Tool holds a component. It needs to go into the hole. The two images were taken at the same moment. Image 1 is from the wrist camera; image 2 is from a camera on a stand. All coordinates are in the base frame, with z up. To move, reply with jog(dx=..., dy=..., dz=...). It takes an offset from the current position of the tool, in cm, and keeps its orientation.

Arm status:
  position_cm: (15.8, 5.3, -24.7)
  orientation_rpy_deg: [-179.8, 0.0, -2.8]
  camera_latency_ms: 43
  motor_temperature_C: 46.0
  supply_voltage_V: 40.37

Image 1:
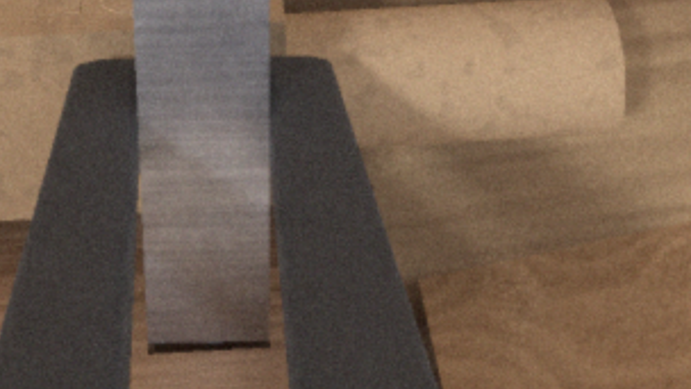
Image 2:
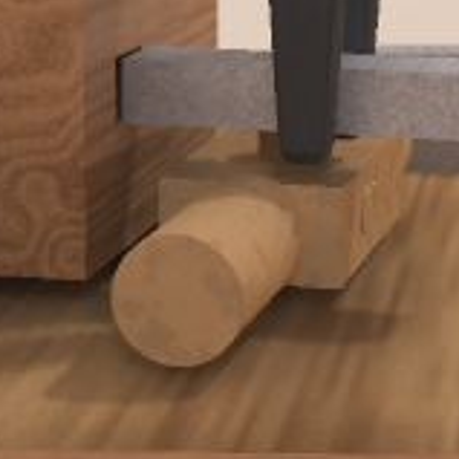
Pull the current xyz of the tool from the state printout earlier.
(15.8, 5.3, -24.7)
